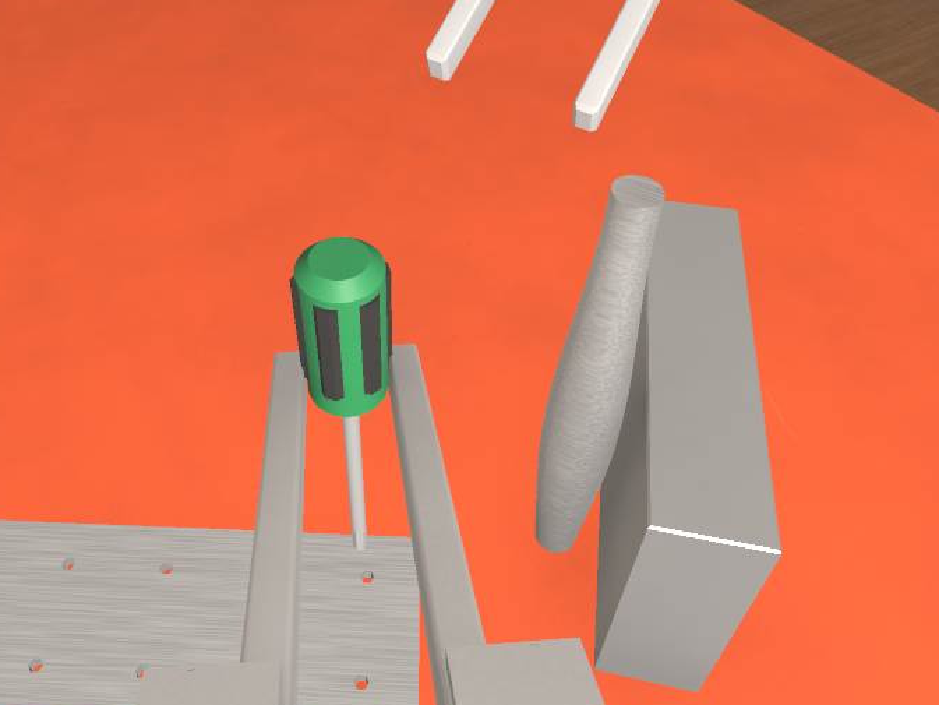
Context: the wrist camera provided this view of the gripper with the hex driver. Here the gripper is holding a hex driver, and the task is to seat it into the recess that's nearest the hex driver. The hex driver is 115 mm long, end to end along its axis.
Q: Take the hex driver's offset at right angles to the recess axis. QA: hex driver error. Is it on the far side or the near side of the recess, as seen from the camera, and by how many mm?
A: Near side, 1.2 mm

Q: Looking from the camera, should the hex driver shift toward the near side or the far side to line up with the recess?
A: Far side

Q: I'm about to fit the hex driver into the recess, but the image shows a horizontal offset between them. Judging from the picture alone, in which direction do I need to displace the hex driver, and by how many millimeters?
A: Right, 1.6 mm.

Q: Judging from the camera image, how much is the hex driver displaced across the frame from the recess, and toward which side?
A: 1.6 mm toward the left
